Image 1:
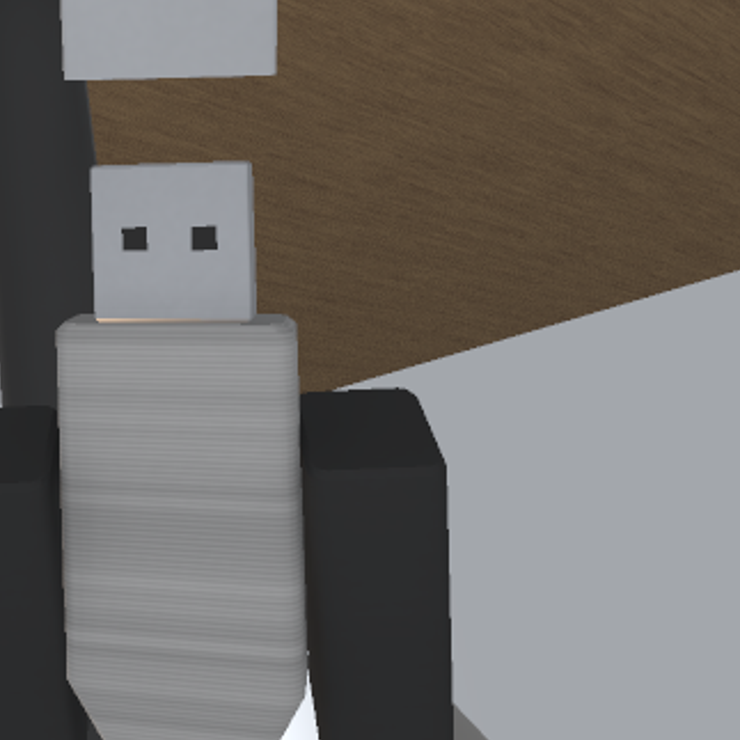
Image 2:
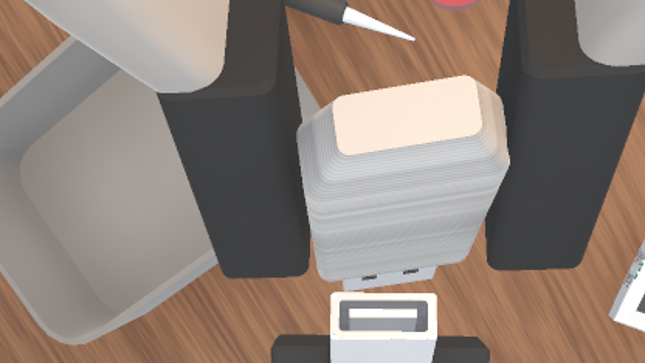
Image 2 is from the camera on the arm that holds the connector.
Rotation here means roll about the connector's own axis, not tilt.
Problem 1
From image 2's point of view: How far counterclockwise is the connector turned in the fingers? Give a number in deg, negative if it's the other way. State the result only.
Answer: +7.7
